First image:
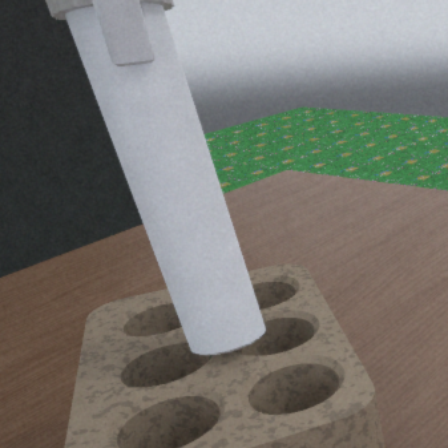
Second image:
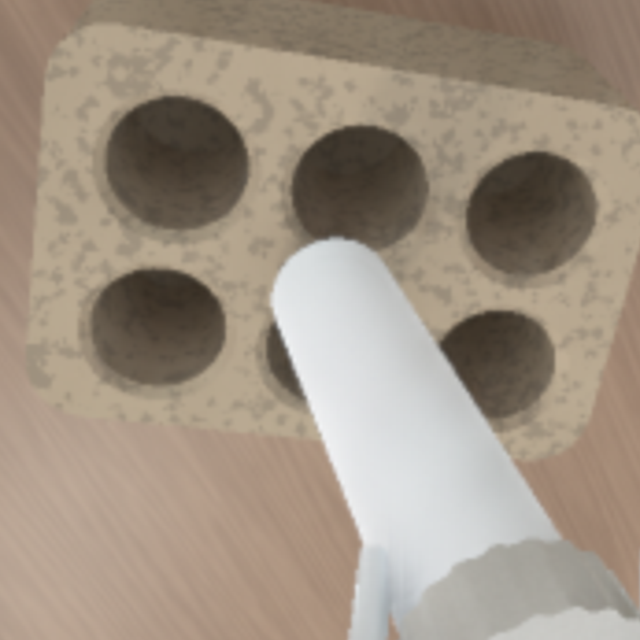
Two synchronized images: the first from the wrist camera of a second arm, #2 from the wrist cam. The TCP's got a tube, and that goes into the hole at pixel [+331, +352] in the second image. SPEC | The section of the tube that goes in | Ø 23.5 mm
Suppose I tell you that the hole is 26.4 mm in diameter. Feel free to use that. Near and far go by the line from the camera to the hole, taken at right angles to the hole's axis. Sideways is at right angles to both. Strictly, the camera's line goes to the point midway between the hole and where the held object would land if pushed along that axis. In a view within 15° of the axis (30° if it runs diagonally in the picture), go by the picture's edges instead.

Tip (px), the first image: (229, 341)
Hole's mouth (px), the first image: (274, 331)
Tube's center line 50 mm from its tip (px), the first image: (176, 188)
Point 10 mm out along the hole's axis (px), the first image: (267, 305)
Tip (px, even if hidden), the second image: (331, 292)
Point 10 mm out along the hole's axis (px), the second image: (334, 377)
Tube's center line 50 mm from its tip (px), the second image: (401, 429)
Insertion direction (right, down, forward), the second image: [-0.12, -0.40, 0.91]
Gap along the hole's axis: 2 mm
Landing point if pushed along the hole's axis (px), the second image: (330, 288)
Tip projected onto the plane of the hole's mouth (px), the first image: (231, 346)
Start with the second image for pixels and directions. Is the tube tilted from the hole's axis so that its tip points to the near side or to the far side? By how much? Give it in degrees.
Near side, 1°
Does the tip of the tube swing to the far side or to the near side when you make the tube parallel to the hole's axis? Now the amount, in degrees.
Far side, 1°
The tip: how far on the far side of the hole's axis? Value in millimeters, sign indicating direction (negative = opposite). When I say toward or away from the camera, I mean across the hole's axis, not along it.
-14
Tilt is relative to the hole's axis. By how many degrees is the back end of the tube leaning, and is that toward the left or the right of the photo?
10°, toward the right.
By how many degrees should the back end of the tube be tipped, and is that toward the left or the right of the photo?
10°, toward the left.
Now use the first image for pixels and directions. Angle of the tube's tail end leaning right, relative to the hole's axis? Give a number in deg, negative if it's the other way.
-2
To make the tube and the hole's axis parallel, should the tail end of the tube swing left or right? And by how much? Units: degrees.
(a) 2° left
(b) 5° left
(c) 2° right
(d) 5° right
c
